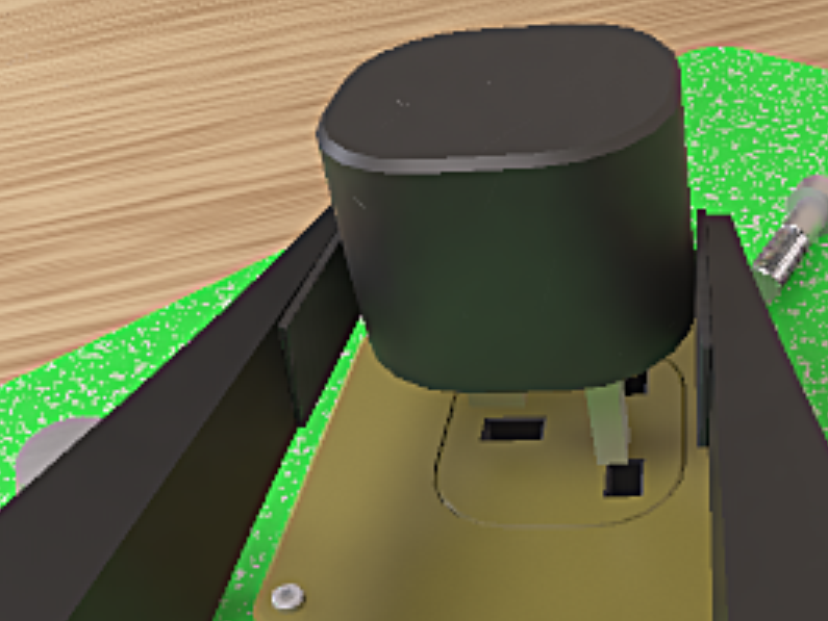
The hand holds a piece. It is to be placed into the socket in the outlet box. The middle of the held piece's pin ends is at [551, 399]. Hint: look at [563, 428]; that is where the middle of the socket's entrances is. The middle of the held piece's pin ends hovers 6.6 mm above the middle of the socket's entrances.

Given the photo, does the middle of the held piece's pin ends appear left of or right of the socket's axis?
left

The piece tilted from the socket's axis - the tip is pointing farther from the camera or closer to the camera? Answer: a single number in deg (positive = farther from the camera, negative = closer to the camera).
2

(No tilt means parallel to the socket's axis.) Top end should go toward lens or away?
away

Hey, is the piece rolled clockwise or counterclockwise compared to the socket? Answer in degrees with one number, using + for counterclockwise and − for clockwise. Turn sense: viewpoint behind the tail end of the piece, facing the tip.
0
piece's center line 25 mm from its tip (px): [526, 256]
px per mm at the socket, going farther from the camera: 4.4
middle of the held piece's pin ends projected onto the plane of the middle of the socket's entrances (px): [557, 433]
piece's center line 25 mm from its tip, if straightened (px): [527, 253]
